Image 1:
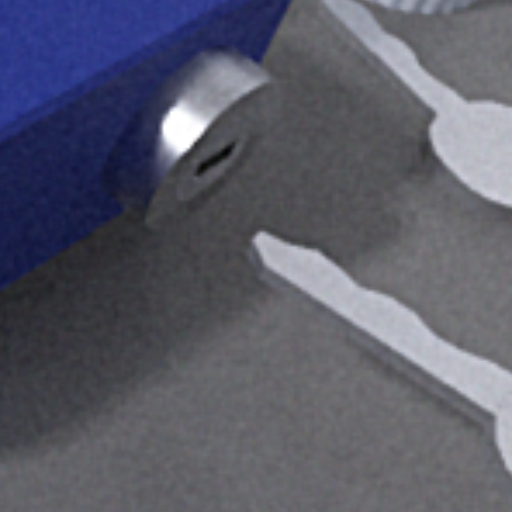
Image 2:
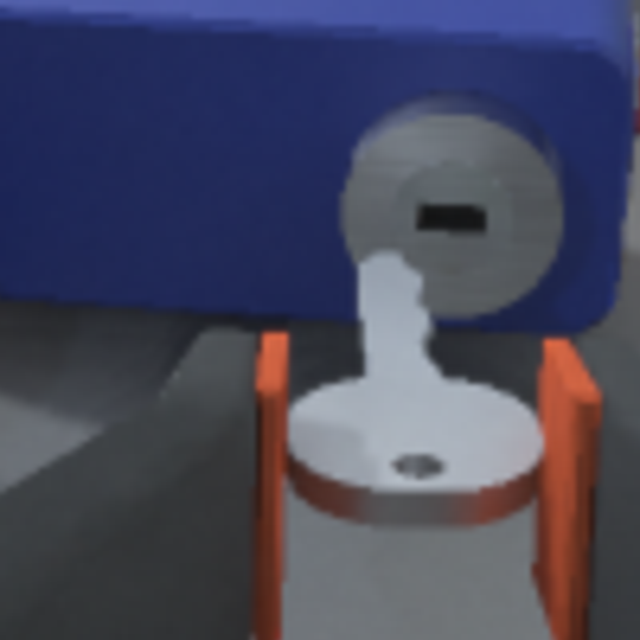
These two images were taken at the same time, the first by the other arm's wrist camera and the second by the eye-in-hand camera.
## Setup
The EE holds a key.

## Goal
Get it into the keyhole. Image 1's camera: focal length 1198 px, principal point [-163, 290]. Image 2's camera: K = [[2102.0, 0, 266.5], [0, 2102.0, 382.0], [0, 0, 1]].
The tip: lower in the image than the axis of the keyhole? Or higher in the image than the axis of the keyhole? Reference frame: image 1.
lower
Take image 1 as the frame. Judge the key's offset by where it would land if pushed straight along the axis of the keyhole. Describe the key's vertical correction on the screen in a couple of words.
Move it up
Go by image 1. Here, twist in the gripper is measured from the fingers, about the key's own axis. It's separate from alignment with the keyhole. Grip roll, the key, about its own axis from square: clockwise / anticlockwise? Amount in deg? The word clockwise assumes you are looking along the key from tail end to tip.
0 degrees
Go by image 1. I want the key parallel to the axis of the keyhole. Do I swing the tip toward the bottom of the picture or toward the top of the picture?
up
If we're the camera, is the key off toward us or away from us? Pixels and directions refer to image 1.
toward us
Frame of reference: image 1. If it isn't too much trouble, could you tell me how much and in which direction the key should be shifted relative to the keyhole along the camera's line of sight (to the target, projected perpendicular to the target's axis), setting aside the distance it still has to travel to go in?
3.5 mm away from the camera
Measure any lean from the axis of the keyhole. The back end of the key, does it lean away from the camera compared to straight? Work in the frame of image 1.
Yes
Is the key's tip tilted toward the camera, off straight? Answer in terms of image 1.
Yes.
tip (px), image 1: [253, 241]
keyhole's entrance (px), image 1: [215, 159]
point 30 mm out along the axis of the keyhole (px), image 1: [430, 336]
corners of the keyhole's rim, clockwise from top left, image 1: [199, 162], [238, 138], [229, 155], [191, 180]
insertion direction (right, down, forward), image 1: [-0.62, -0.66, 0.42]
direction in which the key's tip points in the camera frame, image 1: [-0.71, -0.57, 0.41]
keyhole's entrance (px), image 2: [451, 218]
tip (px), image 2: [388, 263]
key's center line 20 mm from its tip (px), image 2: [400, 350]
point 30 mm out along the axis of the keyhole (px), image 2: [435, 357]
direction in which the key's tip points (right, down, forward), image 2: [0.00, -0.42, 0.91]
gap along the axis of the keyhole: 10.6 mm
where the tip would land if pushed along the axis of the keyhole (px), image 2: [396, 218]
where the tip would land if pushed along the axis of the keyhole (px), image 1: [182, 181]
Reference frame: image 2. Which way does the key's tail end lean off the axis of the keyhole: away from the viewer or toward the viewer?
toward
